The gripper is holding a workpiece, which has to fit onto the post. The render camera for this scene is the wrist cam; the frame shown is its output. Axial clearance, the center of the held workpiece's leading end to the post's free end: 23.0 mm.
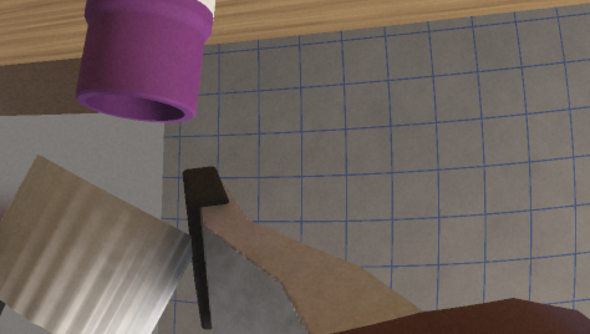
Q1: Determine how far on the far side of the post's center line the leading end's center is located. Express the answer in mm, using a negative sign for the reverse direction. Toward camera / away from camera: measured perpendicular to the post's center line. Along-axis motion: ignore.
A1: -20.9

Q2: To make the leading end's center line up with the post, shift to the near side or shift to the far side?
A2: Far side

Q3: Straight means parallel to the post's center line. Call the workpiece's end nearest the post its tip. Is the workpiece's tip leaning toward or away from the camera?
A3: It's leaning toward the camera.

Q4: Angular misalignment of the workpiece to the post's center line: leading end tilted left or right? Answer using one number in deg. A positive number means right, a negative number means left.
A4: 20

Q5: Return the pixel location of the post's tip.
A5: (134, 108)

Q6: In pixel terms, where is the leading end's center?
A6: (118, 198)

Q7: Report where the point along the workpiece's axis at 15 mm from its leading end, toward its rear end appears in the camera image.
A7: (82, 264)

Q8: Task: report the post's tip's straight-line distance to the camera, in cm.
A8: 13.7 cm

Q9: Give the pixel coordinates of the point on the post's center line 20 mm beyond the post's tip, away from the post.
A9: (122, 190)

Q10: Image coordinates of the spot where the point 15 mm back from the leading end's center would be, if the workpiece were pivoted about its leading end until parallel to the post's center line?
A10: (107, 273)

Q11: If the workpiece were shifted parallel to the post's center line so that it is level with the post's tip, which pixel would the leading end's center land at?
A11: (135, 87)
